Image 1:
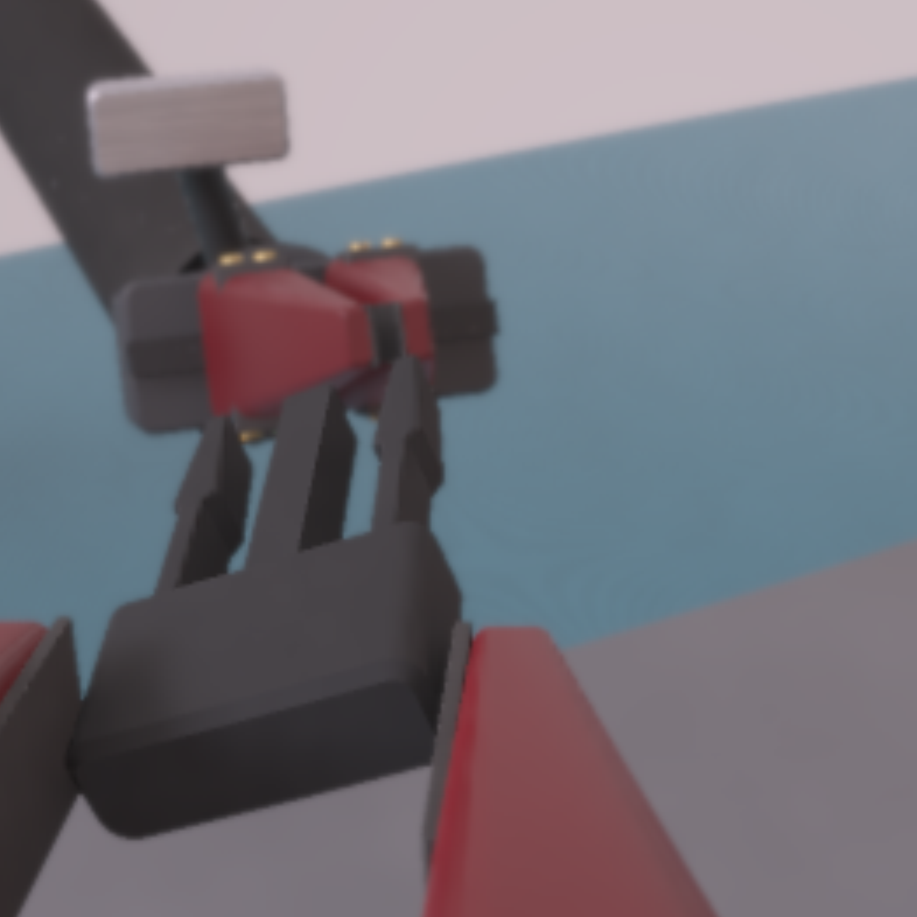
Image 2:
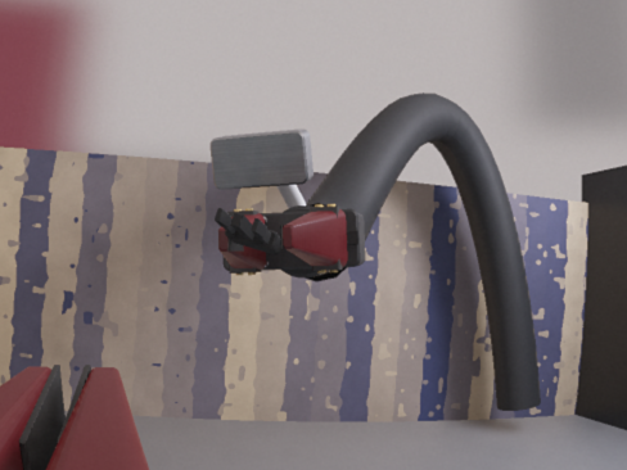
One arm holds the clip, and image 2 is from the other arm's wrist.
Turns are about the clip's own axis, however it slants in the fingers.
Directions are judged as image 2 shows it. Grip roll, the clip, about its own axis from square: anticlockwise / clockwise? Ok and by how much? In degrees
Clockwise, 18°

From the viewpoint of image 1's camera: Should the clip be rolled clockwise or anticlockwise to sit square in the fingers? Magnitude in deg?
Clockwise, 18°

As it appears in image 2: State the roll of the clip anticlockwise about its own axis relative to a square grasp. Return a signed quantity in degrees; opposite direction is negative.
-18

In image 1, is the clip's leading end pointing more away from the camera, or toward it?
Away

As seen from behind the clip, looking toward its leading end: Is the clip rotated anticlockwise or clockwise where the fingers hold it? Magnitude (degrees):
Anticlockwise, 18°
